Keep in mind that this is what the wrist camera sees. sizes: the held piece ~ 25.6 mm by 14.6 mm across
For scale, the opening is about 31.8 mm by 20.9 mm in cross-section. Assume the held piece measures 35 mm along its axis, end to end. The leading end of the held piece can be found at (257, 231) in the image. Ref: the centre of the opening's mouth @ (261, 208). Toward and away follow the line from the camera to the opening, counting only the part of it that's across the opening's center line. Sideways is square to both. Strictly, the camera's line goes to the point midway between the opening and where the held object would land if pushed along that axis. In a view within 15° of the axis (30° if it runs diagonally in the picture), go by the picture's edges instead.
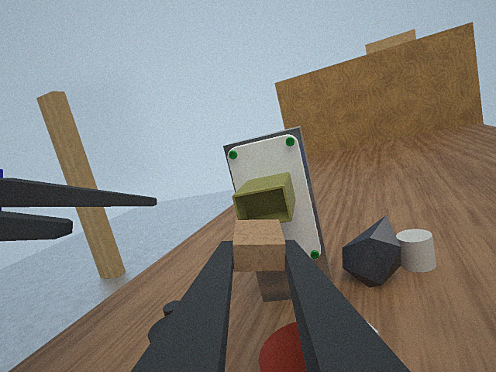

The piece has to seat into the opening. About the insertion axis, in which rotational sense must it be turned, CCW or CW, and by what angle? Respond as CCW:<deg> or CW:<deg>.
CCW:13

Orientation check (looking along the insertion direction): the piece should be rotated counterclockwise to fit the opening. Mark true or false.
True

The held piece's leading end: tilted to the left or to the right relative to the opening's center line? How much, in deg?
Left, 11°

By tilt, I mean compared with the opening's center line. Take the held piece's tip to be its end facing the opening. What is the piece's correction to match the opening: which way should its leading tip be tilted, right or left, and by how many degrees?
Right, 11 degrees

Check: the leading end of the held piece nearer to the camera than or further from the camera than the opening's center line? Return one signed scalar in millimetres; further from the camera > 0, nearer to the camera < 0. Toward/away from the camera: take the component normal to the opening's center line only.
8.6

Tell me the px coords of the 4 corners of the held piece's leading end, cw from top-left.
(235, 219), (278, 219), (278, 242), (236, 242)

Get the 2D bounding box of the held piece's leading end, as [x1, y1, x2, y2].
[235, 219, 278, 242]

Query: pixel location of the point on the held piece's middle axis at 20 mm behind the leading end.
(258, 245)

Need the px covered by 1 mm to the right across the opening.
1.6

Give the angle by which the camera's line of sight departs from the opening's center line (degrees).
19°

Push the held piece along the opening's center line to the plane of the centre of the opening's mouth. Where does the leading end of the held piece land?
(261, 222)
